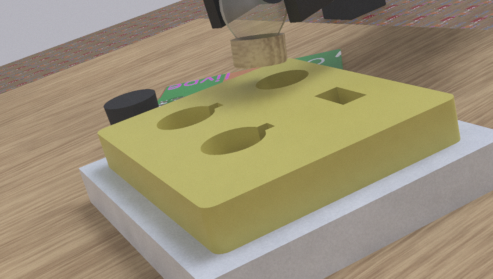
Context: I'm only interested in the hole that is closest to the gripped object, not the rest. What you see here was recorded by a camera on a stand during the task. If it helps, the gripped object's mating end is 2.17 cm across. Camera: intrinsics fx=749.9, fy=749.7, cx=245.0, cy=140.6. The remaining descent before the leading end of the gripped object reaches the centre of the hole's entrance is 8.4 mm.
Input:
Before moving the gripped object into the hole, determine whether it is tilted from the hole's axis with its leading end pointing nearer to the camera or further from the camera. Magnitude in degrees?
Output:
8° nearer
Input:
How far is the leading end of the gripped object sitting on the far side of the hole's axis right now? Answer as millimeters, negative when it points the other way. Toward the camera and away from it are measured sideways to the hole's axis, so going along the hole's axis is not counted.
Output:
-0.6
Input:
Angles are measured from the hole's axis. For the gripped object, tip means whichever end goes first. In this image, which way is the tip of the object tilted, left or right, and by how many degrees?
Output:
Left, 7 degrees
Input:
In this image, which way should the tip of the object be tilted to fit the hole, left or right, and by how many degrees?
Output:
Right, 7 degrees
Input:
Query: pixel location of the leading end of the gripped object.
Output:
(260, 64)
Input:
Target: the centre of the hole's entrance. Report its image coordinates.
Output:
(281, 79)
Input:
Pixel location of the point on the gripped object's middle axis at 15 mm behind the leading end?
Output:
(256, 26)
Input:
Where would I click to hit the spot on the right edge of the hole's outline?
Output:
(308, 72)
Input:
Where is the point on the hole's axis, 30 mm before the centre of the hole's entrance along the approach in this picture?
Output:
(264, 7)
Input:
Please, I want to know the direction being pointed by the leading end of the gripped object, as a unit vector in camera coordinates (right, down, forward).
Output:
[0.13, 0.97, 0.21]
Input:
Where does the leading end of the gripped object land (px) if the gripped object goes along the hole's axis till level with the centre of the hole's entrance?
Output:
(265, 83)
